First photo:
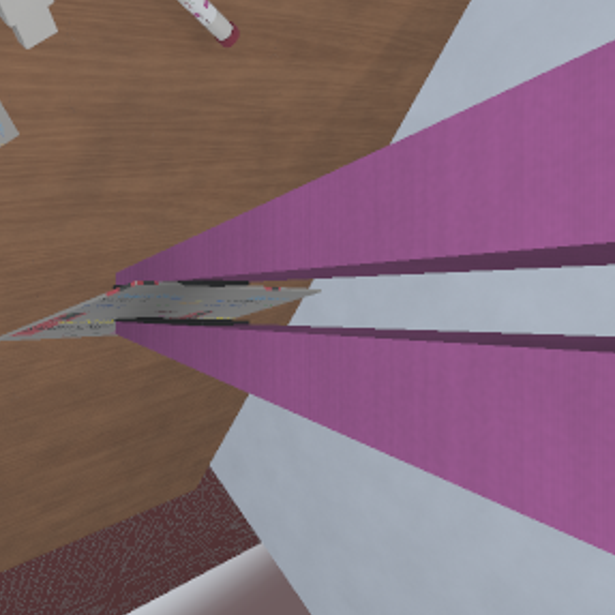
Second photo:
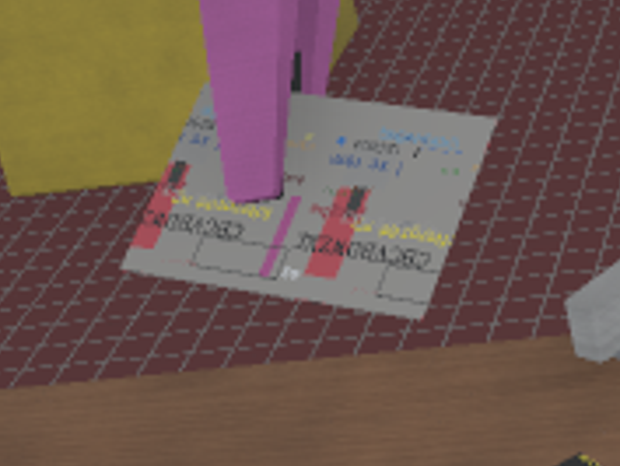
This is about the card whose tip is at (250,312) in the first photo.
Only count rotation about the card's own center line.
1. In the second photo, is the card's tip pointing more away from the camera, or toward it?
toward

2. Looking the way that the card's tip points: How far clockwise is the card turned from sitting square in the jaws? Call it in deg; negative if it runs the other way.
-15

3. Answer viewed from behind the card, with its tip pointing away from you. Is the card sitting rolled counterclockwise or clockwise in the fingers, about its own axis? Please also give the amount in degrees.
counterclockwise, 15°
